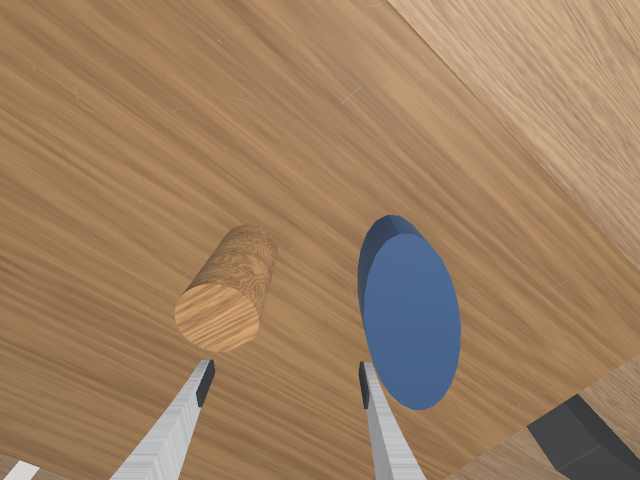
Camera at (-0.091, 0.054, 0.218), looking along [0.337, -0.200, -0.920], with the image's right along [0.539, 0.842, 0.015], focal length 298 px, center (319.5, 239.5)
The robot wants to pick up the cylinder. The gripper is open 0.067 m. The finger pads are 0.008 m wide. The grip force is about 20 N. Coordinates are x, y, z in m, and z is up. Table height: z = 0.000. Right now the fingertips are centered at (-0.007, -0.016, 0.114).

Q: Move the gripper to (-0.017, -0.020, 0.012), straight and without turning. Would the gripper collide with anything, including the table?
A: Yes.

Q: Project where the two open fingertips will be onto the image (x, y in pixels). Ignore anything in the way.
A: (243, 255) and (330, 257)
